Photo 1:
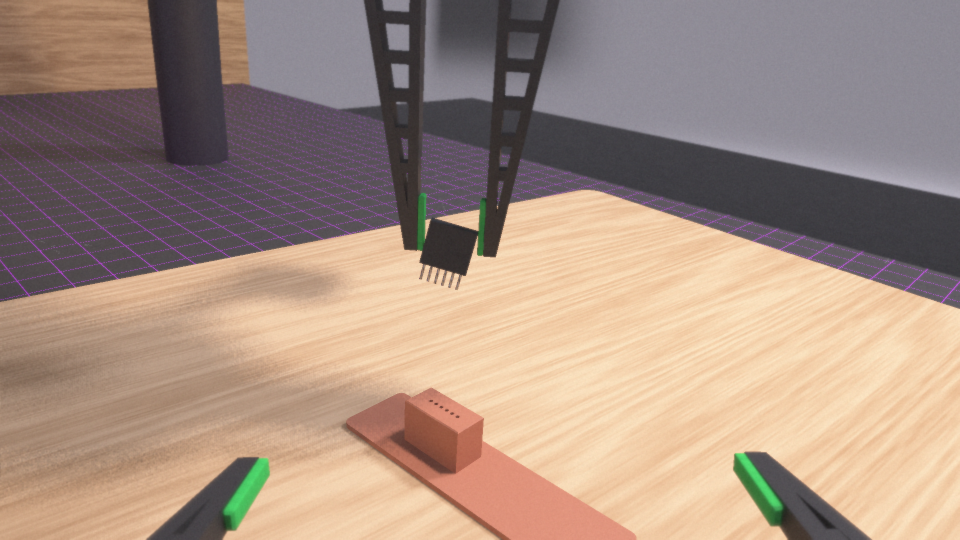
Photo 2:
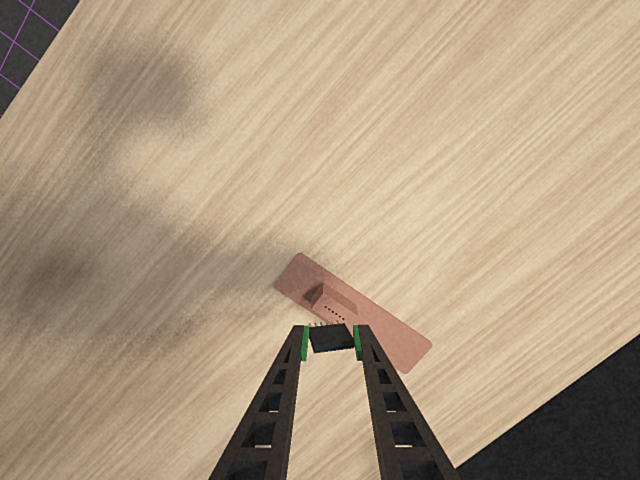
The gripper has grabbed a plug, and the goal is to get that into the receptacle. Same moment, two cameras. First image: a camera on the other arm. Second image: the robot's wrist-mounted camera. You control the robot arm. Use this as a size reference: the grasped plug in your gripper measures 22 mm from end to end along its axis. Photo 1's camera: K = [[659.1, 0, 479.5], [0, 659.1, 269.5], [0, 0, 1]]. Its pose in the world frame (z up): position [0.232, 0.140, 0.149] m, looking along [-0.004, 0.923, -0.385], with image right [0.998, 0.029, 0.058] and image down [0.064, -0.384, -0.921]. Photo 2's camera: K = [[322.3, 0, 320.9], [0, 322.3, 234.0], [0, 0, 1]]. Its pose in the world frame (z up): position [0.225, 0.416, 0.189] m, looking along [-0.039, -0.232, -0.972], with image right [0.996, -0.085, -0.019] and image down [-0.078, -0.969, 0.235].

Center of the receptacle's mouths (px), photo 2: (334, 313)
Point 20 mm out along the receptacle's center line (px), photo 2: (335, 331)
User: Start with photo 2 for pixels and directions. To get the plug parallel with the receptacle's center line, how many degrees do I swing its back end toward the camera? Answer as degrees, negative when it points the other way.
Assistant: -3
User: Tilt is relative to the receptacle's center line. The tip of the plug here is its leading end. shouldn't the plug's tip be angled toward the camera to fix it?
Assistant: yes
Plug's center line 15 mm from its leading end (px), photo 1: (449, 243)
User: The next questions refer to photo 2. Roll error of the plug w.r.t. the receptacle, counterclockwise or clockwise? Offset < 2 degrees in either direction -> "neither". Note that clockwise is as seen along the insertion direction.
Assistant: Counterclockwise
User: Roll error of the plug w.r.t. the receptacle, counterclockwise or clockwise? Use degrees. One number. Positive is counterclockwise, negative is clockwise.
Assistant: 37
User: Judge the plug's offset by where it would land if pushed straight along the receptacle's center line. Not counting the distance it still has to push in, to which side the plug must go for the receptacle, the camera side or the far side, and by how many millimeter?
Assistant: To the far side, 15.5 mm.
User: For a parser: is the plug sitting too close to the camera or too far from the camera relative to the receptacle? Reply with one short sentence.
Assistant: It is too close to the camera.
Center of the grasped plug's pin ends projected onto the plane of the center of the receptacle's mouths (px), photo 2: (324, 288)
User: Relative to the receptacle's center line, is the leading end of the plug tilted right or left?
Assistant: Left
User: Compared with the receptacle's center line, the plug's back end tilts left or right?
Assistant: Right
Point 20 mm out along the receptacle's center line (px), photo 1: (446, 357)
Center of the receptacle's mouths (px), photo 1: (443, 408)
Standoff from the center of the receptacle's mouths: 38.9 mm
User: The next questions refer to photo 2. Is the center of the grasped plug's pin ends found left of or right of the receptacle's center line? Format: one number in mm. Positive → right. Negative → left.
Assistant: -5.6
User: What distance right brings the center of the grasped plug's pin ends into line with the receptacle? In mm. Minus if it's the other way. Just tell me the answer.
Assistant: 5.6
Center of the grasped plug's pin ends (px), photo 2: (323, 322)
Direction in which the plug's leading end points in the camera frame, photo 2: [-0.19, -0.18, 0.97]
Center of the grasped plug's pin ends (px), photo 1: (438, 284)
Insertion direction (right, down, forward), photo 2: [0.02, -0.23, 0.97]
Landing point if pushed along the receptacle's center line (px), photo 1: (434, 382)
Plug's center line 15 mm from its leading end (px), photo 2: (330, 338)
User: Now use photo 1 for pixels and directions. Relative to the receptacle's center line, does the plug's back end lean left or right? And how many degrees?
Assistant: 12 degrees right
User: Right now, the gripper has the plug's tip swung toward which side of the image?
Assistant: Left
